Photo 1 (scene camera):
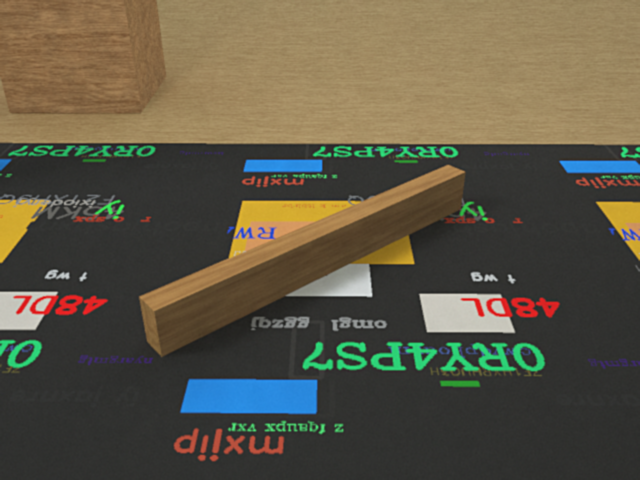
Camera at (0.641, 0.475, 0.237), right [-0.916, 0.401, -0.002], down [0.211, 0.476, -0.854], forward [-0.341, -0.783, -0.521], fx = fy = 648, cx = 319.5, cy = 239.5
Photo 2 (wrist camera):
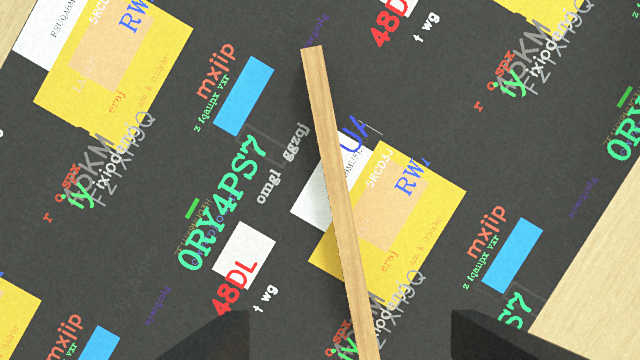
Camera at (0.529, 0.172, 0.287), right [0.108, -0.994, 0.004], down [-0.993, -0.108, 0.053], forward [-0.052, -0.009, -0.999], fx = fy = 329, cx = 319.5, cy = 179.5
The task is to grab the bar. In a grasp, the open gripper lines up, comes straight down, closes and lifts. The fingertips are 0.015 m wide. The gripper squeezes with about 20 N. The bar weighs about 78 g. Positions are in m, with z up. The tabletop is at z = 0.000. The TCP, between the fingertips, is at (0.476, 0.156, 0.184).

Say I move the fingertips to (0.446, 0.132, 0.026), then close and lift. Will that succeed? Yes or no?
Yes

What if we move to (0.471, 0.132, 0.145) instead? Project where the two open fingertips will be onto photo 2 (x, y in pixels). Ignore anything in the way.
(320, 302) and (467, 301)

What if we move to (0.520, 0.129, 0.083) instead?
(333, 183) and (438, 183)

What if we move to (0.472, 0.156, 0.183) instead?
(248, 343) and (448, 342)

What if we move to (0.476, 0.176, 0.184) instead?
(188, 326) and (389, 325)

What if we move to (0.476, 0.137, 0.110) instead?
(311, 267) and (430, 266)

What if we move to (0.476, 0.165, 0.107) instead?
(262, 260) and (380, 259)

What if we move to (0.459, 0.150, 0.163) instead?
(271, 348) and (438, 347)

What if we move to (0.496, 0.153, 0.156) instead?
(275, 248) and (436, 247)
